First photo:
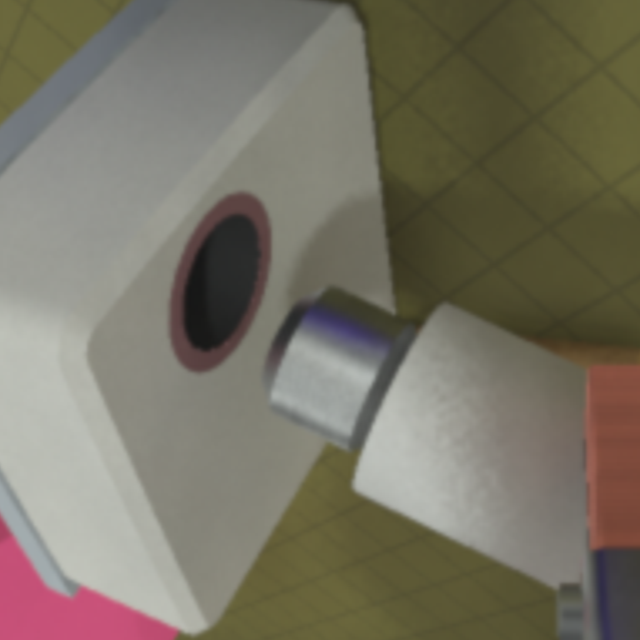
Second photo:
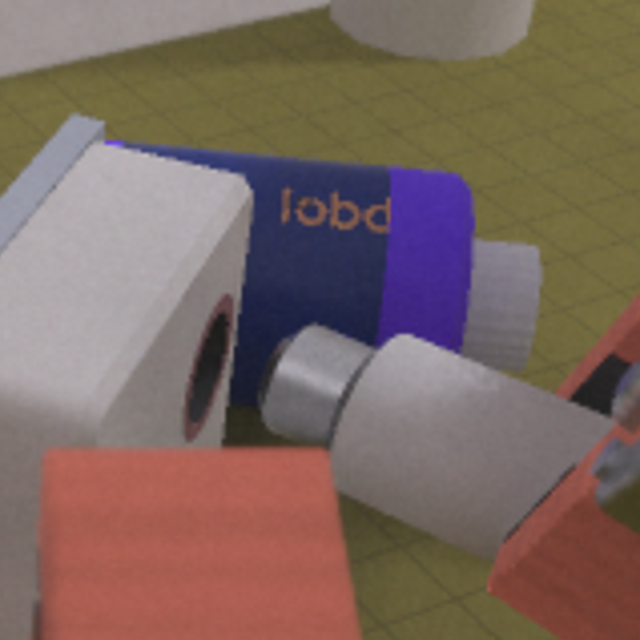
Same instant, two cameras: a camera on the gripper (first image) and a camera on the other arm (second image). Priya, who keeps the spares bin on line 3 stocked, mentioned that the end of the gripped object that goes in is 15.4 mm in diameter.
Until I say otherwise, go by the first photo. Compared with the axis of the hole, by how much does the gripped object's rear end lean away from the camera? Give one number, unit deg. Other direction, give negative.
12
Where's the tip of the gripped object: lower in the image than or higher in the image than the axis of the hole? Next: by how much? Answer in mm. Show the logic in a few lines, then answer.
Tip at [286, 340], hole at [222, 283]
Gap along the axis ≈ 10.1 mm
Pushed straight in, it lands at [208, 315]
Its miss has a component of 34.9 px down in the image
Scale that way ≈ 8.98 px/mm
Offset = 34.9 / 8.98 = 3.9 mm
Answer: lower, 3.9 mm
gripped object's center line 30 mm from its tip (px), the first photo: [536, 462]
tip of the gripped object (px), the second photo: [279, 371]
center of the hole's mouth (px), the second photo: [208, 367]
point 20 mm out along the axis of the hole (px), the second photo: [351, 406]
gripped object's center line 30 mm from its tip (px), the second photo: [485, 462]
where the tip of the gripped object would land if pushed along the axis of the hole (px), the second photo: [207, 352]
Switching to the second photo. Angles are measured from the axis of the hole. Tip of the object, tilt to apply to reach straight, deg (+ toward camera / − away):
11°
